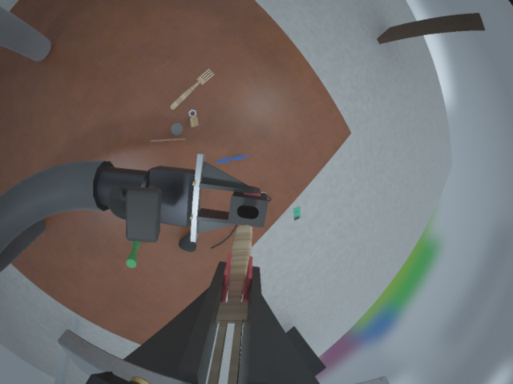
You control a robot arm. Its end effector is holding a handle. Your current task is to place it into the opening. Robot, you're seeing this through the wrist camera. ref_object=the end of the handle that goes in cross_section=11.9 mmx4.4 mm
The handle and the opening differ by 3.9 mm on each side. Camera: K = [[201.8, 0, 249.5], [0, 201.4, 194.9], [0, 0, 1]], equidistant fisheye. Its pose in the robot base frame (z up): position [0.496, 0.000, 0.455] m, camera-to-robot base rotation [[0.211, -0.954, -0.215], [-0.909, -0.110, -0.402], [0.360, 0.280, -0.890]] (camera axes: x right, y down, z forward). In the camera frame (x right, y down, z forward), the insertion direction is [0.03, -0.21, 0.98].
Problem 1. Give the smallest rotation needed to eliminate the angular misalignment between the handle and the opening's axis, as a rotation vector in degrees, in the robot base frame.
[0, 0, 0]
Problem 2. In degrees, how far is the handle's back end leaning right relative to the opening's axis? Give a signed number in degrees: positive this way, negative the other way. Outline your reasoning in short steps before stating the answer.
Leading end at (244, 227)
50 mm back along its center line: (240, 260)
If it were straight, that would be at (239, 260)
The difference has a component of 0.4 px right
At about 1.84 px/mm, that's 0.4 / 1.84 = 0.2 mm
Its back end leans asin(0.2 / 50) = 0° that way
=> 0
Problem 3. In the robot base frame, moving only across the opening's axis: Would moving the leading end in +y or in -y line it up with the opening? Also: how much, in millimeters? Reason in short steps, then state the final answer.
Move right ≈ 0.8 mm, along [0.07, -0.92, 0.40]
Move away from the camera ≈ -4.2 mm, along [-1.00, -0.06, 0.03]
y: 0.8 × -0.92 + -4.2 × -0.06 = -0.5 mm
=> -y, 0.5 mm
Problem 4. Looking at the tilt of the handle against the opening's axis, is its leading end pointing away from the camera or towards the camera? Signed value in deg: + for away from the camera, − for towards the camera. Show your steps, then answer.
Leading end at (244, 227)
50 mm back along its center line: (240, 260)
If it were straight, that would be at (239, 260)
The difference has a component of 0.1 px towards the camera
At about 1.55 px/mm, that's 0.1 / 1.55 = 0.1 mm
Its back end leans asin(0.1 / 50) = 0° that way
=> 0
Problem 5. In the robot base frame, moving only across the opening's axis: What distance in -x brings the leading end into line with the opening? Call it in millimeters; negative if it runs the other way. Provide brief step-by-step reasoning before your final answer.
Move right ≈ 0.8 mm, along [0.07, -0.92, 0.40]
Move away from the camera ≈ -4.2 mm, along [-1.00, -0.06, 0.03]
x: 0.8 × 0.07 + -4.2 × -1.0 = 4.3 mm
=> -4.3
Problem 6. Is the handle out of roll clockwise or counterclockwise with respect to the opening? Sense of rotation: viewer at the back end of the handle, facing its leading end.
Counterclockwise
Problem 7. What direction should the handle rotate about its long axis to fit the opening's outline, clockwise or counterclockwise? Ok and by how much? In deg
Clockwise, 14 degrees
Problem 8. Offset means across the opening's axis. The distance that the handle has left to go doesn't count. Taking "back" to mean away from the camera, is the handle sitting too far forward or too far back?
too far back
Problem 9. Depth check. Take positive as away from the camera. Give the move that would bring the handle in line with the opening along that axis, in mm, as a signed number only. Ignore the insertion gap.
-4.2
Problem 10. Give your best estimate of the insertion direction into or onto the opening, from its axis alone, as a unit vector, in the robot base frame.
[0.00, -0.40, -0.92]
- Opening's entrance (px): (247, 212)
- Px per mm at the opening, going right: 1.1
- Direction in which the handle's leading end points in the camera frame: [0.03, -0.21, 0.98]
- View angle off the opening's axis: 17 degrees
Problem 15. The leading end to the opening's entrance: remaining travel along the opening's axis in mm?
Hard to tell at this size: roughly 21 to 40 mm. A closer look would settle it.
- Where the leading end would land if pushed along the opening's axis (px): (246, 216)
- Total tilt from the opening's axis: 0 degrees
